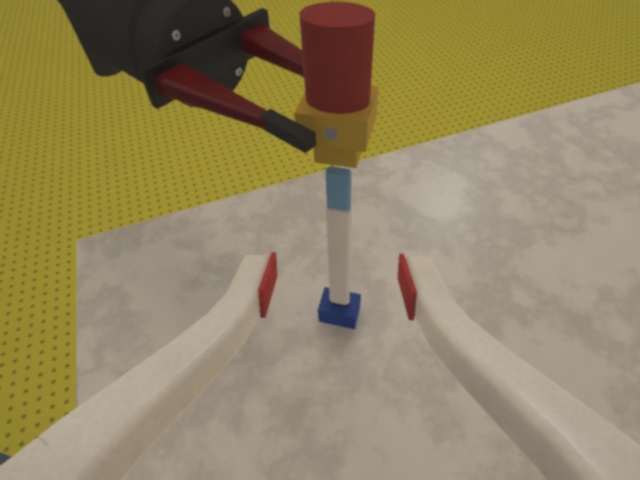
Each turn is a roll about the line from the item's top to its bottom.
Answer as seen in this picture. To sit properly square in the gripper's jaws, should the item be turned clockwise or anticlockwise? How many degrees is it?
27° clockwise
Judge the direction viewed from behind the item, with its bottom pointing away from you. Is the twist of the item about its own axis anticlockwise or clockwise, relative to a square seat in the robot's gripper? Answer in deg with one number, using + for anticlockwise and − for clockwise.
27
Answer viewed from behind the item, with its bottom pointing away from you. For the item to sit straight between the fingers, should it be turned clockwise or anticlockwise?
Clockwise
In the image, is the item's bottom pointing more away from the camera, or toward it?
Away
